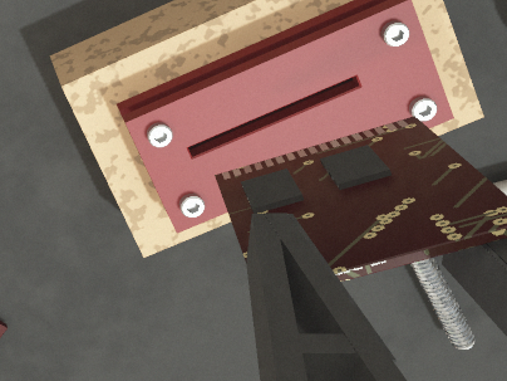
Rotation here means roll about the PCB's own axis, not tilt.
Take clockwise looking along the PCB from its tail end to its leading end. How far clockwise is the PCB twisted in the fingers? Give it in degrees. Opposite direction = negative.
-21.2

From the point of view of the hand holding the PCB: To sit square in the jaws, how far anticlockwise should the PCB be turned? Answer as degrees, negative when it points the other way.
-21.2

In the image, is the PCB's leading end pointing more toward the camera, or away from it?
Away

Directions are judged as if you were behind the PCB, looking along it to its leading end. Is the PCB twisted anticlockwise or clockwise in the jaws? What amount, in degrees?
Anticlockwise, 21.2°

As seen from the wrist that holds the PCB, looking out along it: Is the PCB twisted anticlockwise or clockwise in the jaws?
Anticlockwise
